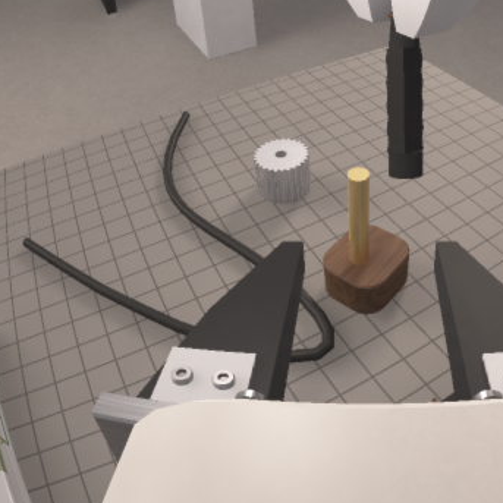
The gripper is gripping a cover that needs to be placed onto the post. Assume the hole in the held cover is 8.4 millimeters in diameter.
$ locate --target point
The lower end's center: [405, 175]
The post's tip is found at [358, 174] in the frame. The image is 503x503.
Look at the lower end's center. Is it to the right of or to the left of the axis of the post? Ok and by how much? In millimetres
17 mm right
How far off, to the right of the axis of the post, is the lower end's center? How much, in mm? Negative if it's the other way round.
17
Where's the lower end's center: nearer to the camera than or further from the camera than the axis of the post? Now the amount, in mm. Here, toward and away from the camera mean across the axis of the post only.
4 mm nearer
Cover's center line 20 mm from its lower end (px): [405, 117]
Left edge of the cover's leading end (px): [388, 175]
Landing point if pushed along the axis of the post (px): [405, 183]
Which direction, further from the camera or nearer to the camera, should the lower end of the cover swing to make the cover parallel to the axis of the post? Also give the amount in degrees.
26 degrees further
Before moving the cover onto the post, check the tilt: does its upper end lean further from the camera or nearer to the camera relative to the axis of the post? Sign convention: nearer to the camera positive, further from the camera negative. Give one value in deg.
-26
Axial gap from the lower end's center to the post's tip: 3 mm
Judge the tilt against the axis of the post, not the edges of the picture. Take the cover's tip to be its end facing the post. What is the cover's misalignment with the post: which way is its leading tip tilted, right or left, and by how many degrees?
Right, 2 degrees
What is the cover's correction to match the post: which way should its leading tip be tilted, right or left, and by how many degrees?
Left, 2 degrees
